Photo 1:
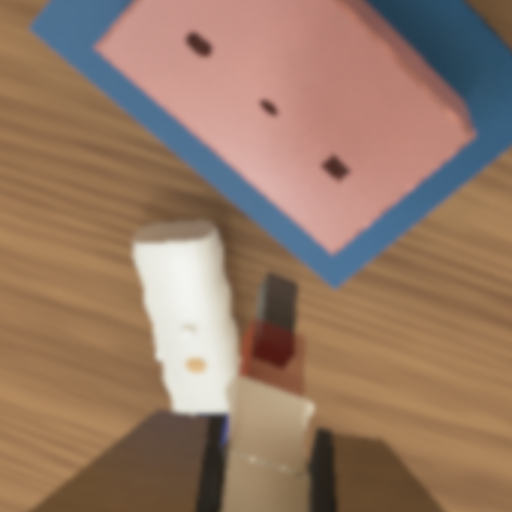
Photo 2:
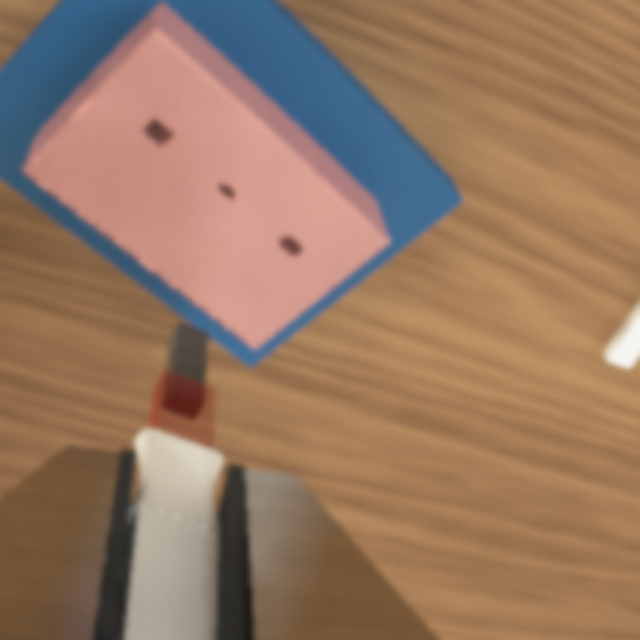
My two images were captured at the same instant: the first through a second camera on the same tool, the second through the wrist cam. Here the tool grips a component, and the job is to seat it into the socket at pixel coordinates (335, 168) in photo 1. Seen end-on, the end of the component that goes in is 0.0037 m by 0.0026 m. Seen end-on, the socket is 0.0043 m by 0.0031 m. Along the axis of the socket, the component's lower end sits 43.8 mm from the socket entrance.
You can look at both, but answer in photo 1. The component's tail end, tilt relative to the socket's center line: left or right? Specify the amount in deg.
right, 2 degrees
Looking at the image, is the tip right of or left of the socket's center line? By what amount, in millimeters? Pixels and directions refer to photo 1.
left, 6 mm
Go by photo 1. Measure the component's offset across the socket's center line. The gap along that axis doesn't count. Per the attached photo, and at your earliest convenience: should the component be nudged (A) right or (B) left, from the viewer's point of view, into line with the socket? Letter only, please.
A
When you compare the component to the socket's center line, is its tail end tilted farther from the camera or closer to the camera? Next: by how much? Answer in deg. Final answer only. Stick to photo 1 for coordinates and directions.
farther, 2 degrees
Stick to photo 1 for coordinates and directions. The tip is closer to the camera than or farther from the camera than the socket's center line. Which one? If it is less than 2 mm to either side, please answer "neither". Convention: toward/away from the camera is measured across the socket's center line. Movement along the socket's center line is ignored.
closer
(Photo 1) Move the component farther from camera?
Yes
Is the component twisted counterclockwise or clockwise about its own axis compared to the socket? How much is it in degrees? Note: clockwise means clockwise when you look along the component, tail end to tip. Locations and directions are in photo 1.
Hard to tell from this view: probably between 5 degrees counterclockwise and 38 degrees counterclockwise. I'd look again from closer, or from another side.
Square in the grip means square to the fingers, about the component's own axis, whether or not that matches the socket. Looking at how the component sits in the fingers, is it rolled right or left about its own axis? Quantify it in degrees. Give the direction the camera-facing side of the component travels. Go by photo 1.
Can't tell exactly from this view: somewhere between 1 degree right and 34 degrees right. I'd look again from closer, or from another side.
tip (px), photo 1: (278, 284)
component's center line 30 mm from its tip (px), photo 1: (262, 483)
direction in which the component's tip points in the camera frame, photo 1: [0.00, -0.59, 0.81]
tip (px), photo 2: (189, 334)
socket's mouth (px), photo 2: (158, 133)
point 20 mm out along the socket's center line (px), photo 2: (150, 192)
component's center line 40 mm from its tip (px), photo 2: (166, 631)
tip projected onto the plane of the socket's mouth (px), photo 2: (194, 165)
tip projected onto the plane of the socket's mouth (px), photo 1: (301, 135)
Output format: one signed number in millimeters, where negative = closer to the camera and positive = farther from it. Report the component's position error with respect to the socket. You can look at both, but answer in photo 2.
5
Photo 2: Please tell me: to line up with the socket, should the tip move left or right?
left
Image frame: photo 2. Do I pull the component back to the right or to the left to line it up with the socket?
left
